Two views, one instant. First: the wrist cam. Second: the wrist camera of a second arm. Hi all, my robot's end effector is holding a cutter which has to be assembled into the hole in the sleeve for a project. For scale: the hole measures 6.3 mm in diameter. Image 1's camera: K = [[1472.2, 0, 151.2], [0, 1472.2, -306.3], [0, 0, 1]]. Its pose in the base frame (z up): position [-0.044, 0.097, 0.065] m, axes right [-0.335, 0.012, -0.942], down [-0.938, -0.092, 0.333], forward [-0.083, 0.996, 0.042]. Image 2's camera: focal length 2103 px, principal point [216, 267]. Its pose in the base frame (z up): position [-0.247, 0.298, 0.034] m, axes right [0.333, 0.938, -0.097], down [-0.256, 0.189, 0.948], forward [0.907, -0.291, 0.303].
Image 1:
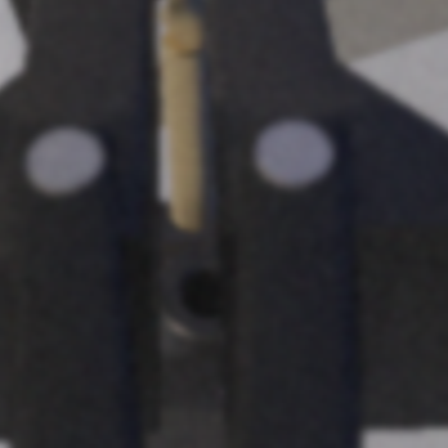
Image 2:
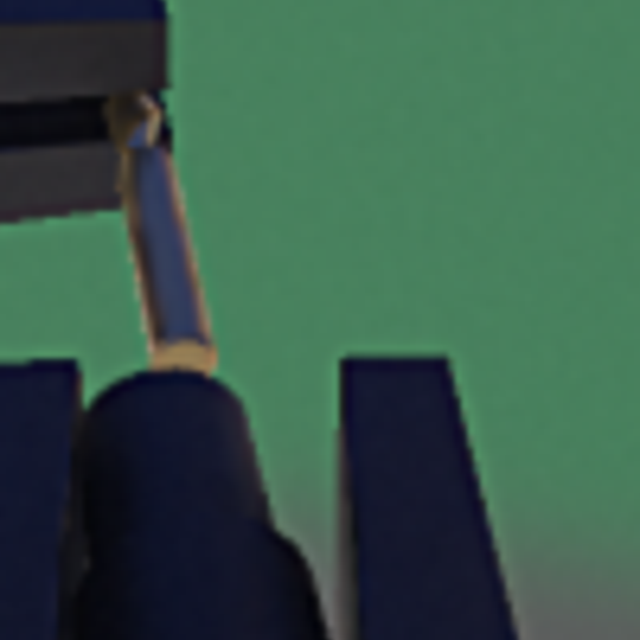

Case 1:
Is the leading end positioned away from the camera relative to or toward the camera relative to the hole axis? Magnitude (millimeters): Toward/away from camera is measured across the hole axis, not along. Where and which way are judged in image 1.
Away, 3 mm

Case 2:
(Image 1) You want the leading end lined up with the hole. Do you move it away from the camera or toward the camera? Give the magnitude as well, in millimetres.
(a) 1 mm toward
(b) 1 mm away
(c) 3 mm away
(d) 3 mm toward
d

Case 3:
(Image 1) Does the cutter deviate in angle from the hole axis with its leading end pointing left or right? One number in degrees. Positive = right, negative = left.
0

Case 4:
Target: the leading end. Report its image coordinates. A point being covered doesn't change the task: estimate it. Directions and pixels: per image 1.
[194, 214]

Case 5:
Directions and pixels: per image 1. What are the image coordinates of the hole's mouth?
[209, 289]

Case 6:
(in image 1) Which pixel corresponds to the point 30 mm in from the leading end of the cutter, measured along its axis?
[184, 18]

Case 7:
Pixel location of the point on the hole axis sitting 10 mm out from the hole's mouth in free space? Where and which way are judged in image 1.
[206, 233]

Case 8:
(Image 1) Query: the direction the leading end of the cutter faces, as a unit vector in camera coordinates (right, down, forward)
[0.05, 0.84, 0.55]

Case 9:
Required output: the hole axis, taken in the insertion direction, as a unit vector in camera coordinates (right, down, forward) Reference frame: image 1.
[0.05, 0.83, 0.55]

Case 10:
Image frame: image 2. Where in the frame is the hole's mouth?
[161, 435]

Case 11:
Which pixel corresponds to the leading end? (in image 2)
[185, 363]

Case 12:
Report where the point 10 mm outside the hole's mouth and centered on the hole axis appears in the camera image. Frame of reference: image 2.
[144, 349]

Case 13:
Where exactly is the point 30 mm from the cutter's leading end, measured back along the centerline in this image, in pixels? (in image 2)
[142, 152]

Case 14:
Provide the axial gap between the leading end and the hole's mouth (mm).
10 mm

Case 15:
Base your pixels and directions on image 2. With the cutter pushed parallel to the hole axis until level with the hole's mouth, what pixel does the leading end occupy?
[203, 446]

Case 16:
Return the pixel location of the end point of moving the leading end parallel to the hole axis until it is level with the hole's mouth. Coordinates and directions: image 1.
[197, 268]
